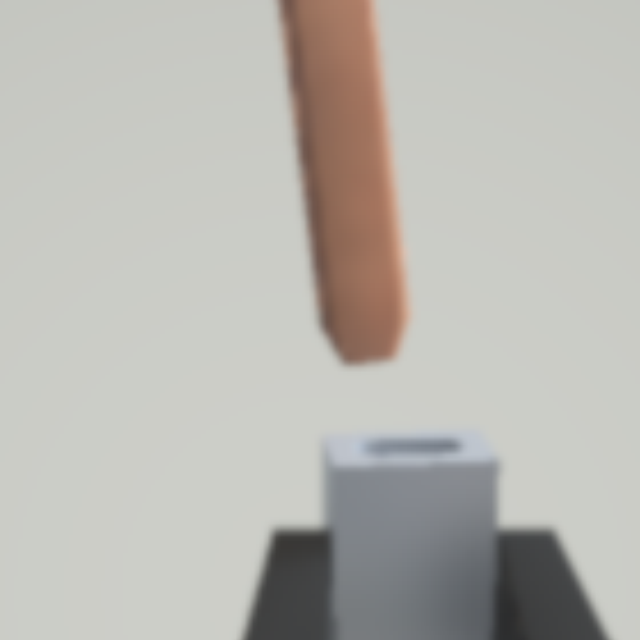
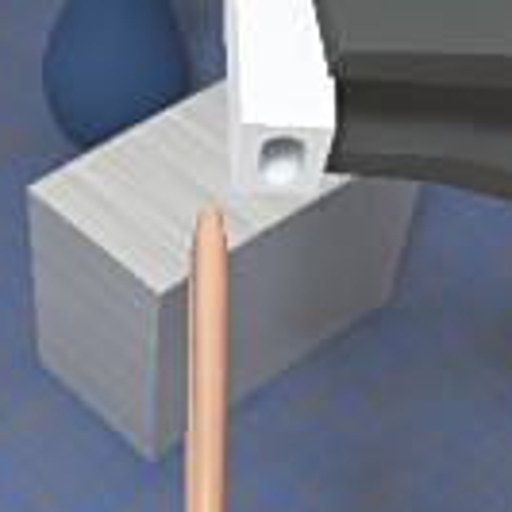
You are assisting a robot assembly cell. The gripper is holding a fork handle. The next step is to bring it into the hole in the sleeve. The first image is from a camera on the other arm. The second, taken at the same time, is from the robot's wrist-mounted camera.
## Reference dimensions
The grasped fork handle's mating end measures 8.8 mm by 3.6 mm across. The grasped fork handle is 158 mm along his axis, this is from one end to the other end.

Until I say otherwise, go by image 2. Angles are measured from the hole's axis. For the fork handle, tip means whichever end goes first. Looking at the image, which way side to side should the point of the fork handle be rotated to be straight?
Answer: Left
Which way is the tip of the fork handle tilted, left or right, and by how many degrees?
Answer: Right, 2 degrees
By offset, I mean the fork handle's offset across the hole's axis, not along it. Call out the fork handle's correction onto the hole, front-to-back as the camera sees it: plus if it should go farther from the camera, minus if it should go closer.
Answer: -1.7 mm
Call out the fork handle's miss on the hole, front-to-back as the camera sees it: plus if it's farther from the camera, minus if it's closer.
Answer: +1.7 mm
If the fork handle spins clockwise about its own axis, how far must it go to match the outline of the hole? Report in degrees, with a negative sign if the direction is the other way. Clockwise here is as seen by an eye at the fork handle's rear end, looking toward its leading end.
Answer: -2
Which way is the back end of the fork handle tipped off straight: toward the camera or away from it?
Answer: The back end is tipped away from the camera.
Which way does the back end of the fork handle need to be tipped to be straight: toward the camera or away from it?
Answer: The back end needs to be tipped toward the camera.
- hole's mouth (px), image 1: (408, 446)
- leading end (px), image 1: (369, 361)
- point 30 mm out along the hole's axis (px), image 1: (410, 121)
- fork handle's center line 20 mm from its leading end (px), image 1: (345, 154)
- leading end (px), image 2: (208, 215)
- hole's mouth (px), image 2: (281, 160)
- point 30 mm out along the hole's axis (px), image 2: (290, 401)
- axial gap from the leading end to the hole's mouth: 6.2 mm
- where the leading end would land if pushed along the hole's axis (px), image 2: (207, 169)
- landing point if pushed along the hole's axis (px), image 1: (369, 423)
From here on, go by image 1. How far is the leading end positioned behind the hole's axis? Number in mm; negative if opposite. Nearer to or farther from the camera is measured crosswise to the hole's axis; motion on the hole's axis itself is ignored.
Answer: +7.5
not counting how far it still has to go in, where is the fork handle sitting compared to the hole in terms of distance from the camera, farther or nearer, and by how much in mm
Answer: farther, 7.5 mm
